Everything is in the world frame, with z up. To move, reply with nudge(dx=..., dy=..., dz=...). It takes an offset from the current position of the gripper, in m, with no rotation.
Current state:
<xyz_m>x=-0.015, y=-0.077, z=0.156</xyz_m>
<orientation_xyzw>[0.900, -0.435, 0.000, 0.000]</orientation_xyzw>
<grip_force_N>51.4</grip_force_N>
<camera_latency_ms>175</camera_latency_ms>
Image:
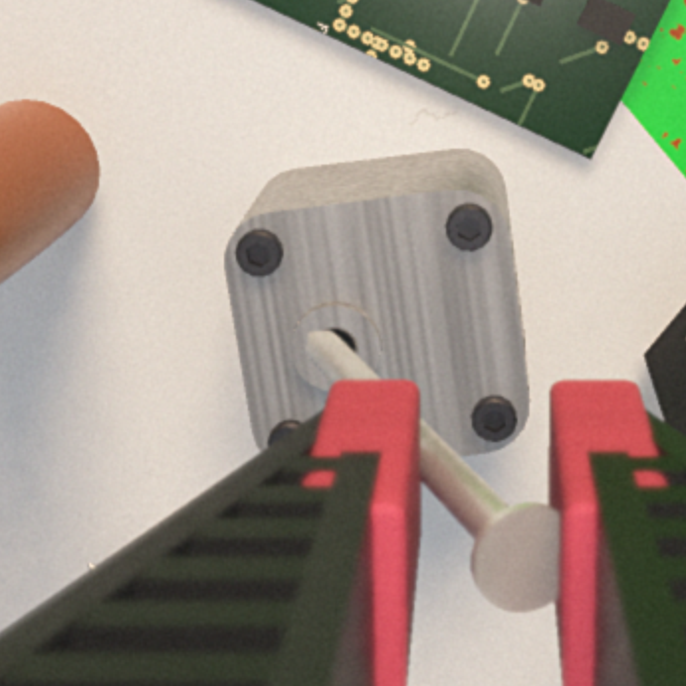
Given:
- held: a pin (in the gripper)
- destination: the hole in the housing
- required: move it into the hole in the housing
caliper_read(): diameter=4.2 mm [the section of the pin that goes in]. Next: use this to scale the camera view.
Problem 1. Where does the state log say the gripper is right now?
x=-0.015, y=-0.077, z=0.156

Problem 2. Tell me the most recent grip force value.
51.4 N
